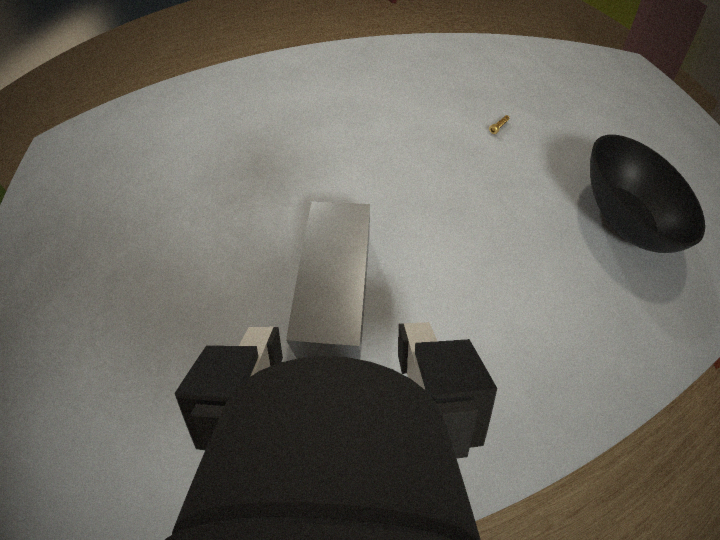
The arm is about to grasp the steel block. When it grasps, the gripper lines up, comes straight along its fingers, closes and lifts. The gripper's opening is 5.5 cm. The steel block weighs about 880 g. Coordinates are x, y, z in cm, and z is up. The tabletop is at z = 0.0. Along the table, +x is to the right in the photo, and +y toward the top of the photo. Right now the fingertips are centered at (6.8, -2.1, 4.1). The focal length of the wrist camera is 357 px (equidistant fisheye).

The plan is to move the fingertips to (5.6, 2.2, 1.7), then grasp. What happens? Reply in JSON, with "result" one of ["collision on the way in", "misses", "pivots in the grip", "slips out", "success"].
{"result": "success"}

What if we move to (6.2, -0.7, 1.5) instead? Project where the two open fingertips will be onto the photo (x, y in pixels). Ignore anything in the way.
(282, 333) and (382, 331)

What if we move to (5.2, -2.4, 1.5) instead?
(262, 362) and (364, 361)

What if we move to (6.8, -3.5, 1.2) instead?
(290, 384) and (394, 382)

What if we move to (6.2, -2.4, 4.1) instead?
(268, 347) and (386, 345)

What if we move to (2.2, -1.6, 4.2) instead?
(195, 327) and (301, 327)

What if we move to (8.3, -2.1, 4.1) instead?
(313, 343) and (430, 338)
